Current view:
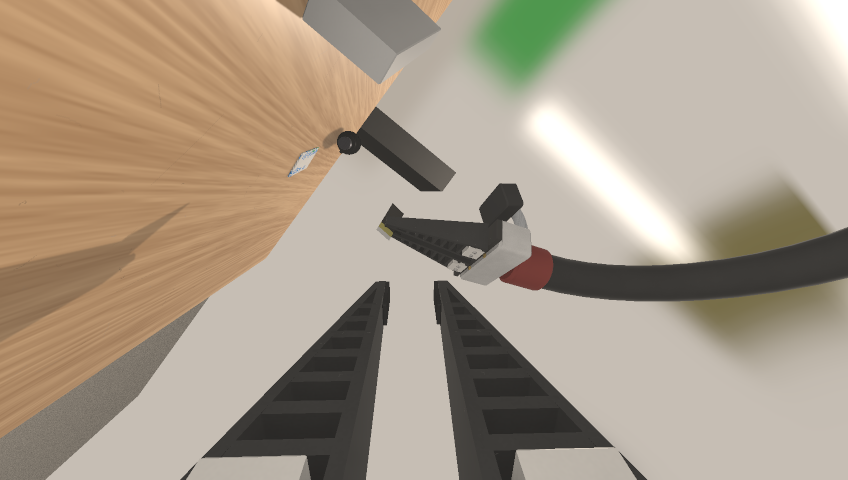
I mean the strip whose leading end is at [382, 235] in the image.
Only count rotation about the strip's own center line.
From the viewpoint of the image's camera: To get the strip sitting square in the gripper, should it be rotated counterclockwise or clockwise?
counterclockwise
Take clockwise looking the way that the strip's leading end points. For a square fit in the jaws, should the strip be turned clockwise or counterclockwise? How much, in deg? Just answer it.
clockwise, 24.6 degrees
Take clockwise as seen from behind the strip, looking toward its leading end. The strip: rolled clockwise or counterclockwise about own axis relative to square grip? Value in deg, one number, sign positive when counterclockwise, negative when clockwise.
24.6
